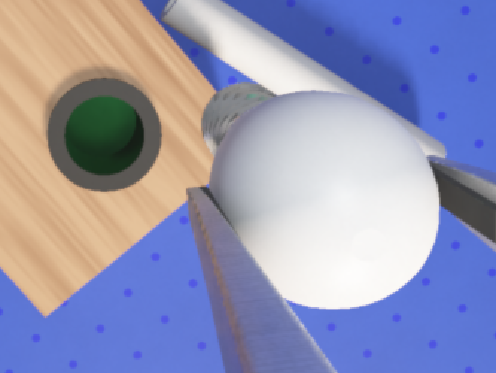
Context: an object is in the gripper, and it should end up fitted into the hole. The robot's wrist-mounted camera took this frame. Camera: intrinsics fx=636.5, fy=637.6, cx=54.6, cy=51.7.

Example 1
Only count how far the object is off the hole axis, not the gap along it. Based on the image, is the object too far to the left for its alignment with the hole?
No
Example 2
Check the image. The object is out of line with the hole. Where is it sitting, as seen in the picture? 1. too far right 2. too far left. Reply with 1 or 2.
1
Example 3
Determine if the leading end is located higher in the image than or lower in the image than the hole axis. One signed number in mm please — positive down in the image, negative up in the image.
-8.3
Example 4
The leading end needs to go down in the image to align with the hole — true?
yes
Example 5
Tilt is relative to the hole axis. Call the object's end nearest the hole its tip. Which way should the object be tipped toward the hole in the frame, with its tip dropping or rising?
dropping
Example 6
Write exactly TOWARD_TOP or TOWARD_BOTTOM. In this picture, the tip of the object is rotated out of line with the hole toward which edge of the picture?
TOWARD_TOP
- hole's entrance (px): (104, 135)
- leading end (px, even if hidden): (241, 122)
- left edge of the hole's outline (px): (64, 135)
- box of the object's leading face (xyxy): [202, 84, 279, 159]
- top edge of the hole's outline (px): (104, 96)
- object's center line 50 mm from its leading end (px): (307, 186)
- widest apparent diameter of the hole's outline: 80 px
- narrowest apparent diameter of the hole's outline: 79 px
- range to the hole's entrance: 21.5 cm
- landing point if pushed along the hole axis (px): (225, 111)
